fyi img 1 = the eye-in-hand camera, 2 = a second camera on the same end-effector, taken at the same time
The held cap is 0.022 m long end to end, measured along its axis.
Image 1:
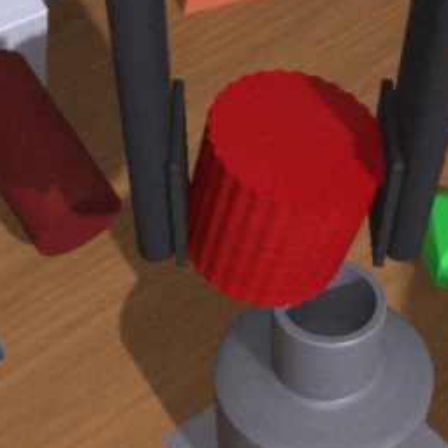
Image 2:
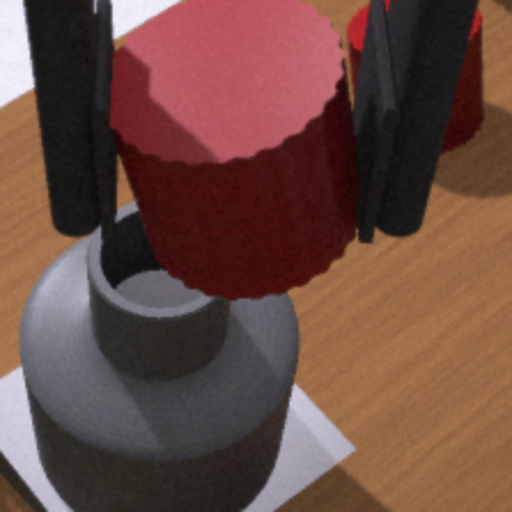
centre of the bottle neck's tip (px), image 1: [329, 299]
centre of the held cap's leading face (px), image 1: [261, 239]
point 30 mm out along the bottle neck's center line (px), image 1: [342, 159]
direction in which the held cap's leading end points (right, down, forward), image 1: [-0.21, 0.50, 0.84]
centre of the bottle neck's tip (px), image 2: [160, 256]
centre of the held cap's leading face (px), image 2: [254, 213]
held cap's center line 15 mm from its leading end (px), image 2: [232, 122]
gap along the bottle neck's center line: 12 mm
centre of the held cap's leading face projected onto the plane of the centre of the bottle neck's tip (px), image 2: [247, 271]
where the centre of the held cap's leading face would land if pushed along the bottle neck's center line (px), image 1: [261, 291]
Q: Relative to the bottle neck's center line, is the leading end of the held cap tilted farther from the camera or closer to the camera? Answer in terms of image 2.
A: closer
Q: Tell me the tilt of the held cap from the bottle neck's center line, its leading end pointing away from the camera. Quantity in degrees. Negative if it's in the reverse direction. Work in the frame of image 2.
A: -4.4
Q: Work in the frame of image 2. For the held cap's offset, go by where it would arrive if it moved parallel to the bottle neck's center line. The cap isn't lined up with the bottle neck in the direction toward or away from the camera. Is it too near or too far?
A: Too near
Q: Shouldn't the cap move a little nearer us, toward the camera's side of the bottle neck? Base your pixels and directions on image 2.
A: No
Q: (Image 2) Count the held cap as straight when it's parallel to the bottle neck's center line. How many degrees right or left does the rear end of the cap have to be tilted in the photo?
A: 13.3° right.
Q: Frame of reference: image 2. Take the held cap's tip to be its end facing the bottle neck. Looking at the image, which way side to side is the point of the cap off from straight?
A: Right
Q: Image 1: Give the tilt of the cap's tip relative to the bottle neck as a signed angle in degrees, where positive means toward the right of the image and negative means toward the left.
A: -13.4°
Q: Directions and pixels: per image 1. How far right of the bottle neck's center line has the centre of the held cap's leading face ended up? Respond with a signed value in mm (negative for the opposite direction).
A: -11
